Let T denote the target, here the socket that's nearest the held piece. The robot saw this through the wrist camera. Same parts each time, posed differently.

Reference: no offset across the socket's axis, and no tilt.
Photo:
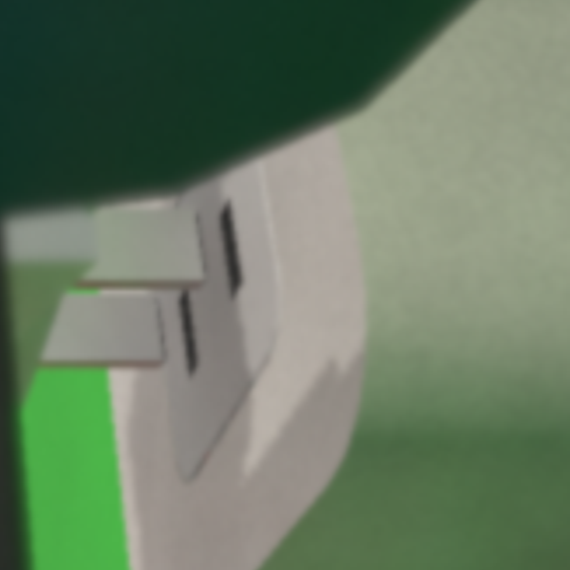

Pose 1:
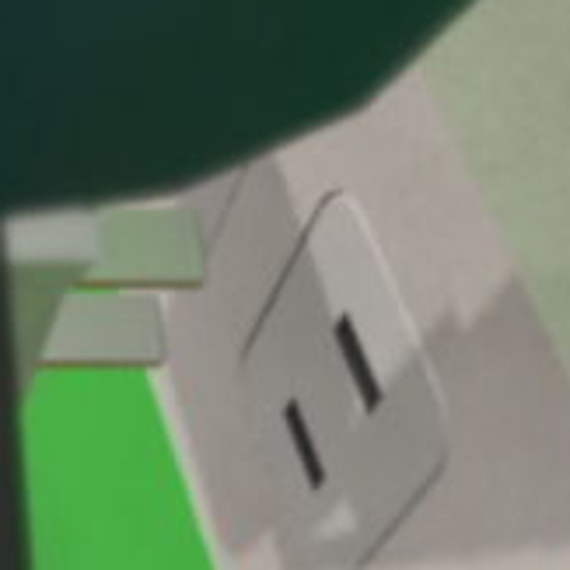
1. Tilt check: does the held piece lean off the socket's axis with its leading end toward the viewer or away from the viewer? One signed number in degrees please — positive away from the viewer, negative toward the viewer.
-5
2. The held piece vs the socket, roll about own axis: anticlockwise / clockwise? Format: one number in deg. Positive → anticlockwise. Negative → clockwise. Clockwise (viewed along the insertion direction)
-3
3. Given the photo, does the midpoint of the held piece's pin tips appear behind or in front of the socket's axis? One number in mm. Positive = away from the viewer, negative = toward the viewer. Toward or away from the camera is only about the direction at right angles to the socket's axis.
4.0
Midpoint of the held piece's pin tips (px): (180, 292)
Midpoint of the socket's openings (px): (329, 405)

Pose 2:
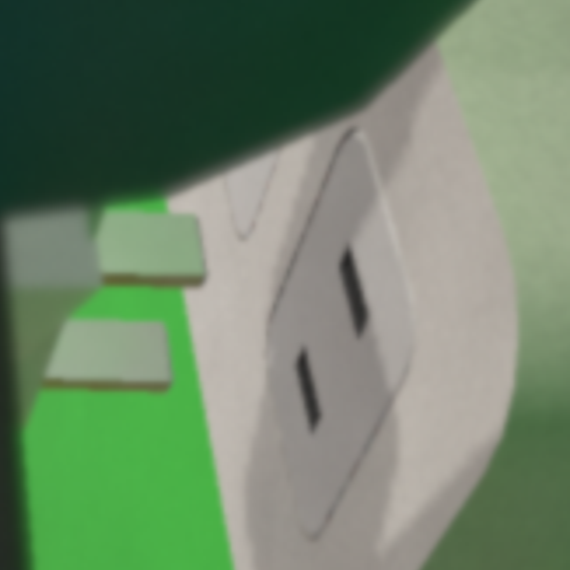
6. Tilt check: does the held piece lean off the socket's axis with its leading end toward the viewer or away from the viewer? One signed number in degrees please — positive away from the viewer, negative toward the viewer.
-1
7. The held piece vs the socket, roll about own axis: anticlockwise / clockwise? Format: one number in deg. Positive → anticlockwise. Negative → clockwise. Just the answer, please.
1
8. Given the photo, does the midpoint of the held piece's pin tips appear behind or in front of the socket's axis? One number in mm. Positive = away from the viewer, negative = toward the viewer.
-3.4
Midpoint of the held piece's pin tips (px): (185, 306)
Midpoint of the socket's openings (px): (329, 342)

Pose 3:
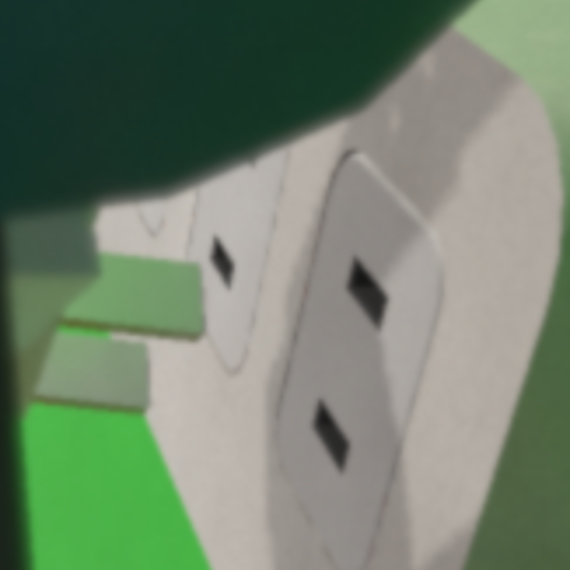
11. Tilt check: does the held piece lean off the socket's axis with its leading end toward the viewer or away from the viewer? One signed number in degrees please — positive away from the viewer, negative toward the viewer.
2
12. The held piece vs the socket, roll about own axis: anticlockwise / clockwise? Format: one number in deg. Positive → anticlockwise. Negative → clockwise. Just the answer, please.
-34
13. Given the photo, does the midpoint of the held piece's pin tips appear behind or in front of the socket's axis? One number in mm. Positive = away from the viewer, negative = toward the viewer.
4.3
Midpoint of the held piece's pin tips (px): (174, 343)
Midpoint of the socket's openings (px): (348, 365)

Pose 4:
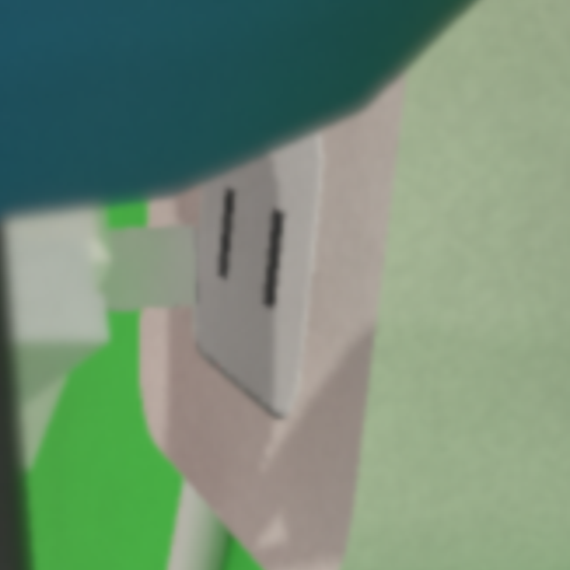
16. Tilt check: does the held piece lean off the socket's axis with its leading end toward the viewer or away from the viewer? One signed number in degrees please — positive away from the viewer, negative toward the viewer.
8
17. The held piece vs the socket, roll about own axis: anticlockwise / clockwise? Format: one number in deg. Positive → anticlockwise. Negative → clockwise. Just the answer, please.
13
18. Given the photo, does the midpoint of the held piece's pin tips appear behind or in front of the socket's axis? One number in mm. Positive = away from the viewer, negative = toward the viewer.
0.2
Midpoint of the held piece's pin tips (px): (163, 270)
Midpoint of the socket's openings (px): (248, 245)
